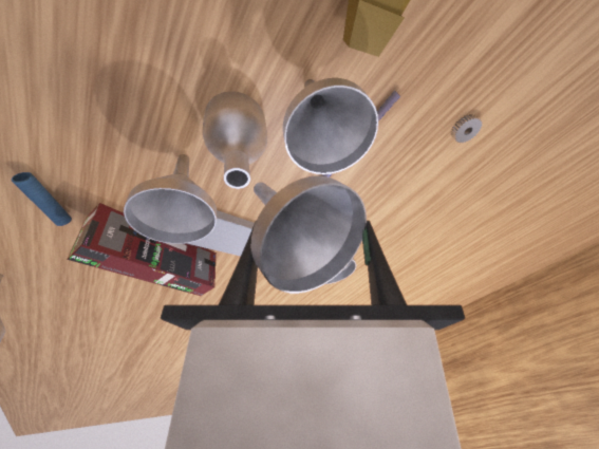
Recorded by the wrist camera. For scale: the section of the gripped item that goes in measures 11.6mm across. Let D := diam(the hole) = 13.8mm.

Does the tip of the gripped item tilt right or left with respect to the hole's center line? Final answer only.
left
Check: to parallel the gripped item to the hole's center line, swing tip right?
yes
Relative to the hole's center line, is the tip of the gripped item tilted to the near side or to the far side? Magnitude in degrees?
19° to the far side
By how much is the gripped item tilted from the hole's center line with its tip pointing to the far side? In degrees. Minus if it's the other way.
19
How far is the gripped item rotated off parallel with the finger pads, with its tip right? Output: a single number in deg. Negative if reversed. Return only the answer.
-32
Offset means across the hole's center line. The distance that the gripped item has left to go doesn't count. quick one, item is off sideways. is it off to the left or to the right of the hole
to the right
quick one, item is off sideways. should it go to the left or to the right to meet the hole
to the left
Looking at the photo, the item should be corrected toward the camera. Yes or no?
Yes
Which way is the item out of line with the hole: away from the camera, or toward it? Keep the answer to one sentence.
It is out of line away from the camera.
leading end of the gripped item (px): (260, 188)
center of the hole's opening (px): (237, 178)
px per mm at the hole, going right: 1.6
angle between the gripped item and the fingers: 40°
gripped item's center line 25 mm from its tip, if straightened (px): (263, 216)
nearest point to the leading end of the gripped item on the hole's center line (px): (237, 184)
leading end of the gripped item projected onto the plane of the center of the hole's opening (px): (259, 183)
